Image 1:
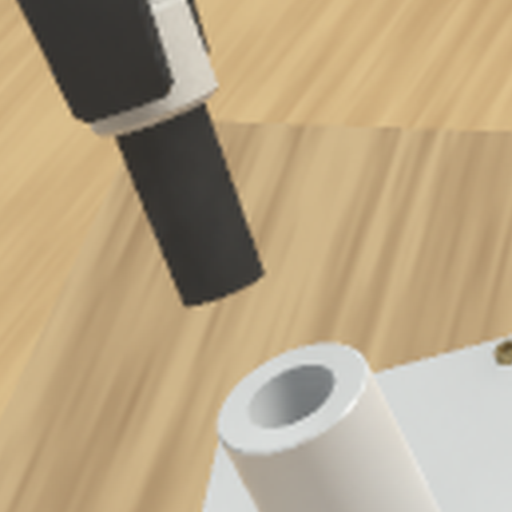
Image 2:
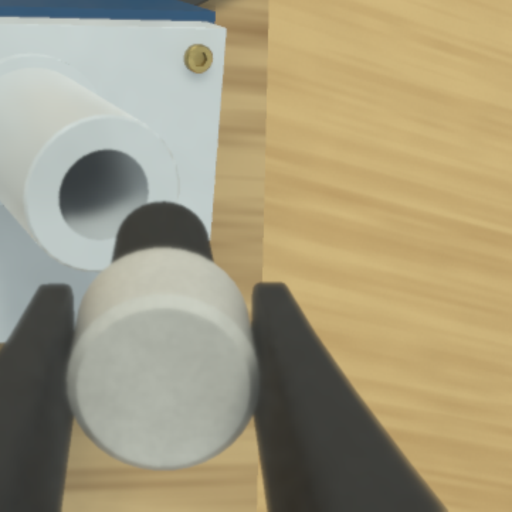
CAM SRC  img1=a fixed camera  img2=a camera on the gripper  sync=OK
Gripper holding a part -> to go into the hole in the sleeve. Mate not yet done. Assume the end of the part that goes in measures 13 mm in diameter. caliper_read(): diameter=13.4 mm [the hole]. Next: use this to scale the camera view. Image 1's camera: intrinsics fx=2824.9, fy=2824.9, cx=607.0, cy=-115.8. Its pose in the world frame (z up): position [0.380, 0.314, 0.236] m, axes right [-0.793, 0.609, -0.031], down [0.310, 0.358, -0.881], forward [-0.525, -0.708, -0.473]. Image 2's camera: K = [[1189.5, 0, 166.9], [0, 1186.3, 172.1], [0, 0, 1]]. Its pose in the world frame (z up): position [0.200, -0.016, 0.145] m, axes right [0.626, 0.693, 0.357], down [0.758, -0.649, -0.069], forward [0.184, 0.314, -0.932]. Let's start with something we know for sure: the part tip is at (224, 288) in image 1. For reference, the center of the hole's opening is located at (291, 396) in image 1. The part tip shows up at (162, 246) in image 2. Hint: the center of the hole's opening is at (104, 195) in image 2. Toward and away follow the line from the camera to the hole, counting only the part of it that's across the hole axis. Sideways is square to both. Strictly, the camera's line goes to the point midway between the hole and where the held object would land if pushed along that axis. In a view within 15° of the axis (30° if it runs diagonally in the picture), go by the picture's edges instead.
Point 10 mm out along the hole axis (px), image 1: (263, 342)
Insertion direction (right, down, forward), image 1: [0.34, 0.83, 0.44]
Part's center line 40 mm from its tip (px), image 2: (163, 384)
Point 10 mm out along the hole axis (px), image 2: (127, 214)
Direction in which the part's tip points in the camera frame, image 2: [-0.01, -0.27, 0.96]
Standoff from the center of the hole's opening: 21.0 mm
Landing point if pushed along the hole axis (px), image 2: (110, 202)
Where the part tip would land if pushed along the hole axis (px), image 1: (282, 402)

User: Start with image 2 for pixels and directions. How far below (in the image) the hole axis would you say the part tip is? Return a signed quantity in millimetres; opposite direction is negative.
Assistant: 1.2

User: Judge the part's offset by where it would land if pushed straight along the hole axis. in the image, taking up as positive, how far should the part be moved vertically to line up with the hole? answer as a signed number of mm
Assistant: +1.2 mm

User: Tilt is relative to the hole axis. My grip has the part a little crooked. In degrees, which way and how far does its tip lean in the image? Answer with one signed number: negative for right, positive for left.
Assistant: -20°

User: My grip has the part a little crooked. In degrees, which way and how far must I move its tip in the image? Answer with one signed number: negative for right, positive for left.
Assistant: 20°
